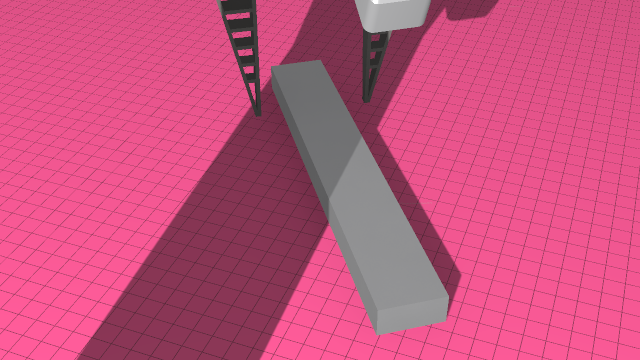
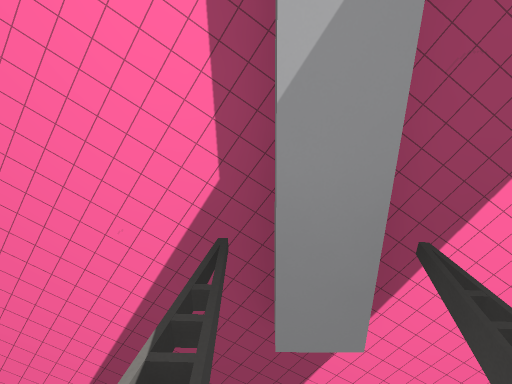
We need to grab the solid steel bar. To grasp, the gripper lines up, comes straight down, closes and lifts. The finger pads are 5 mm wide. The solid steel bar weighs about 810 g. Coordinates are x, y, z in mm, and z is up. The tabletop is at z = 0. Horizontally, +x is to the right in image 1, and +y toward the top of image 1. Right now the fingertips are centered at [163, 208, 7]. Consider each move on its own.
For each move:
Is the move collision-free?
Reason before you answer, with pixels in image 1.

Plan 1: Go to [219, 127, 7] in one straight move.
Path of the gripper's tip: [312, 107] to [421, 191]
Height above the table: 7 mm to 7 mm
After 43 mm, a finger hits the solid steel bar at [300, 133].
Answer: No.

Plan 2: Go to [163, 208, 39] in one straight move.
Path of the gripper's tip: [312, 107] to [312, 59]
Height above the table: 7 mm to 39 mm
Nothing is in the way.
Answer: Yes.

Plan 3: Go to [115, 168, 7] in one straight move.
Path of the gripper's tip: [312, 107] to [225, 146]
Height above the table: 7 mm to 7 mm
After 18 mm, a finger hits the solid steel bar at [342, 101].
Answer: No.

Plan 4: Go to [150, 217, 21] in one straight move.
Path of the gripper's tip: [312, 107] to [290, 78]
Height above the table: 7 mm to 21 mm
Nothing is in the way.
Answer: Yes.

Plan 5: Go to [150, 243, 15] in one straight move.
Path of the gripper's tip: [312, 107] to [292, 66]
Height above the table: 7 mm to 15 mm
Nothing is in the way.
Answer: Yes.
